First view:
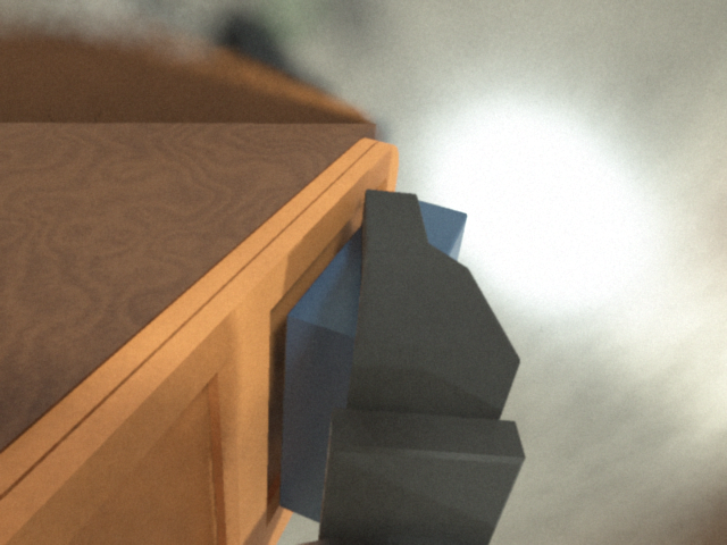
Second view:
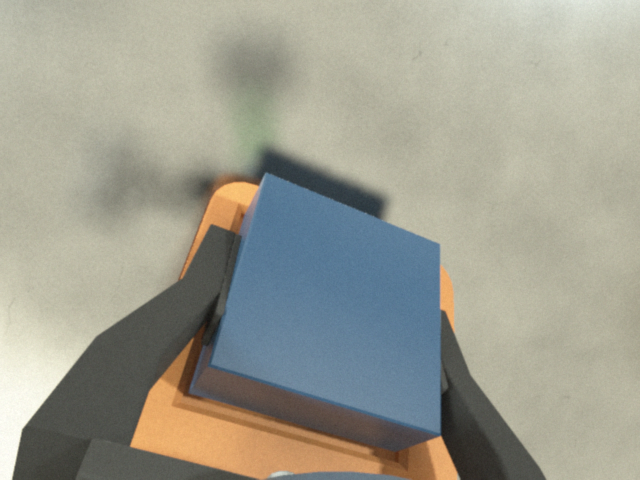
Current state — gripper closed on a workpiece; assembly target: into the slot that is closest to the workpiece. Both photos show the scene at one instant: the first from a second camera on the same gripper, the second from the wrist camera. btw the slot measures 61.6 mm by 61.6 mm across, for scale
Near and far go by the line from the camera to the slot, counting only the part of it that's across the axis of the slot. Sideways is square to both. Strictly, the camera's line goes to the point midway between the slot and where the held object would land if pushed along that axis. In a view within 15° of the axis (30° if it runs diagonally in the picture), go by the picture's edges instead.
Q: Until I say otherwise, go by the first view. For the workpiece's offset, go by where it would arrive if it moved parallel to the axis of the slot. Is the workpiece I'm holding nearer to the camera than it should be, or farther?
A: It's nearer than it should be.
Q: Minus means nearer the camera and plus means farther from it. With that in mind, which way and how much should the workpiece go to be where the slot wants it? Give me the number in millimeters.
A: +1.2 mm
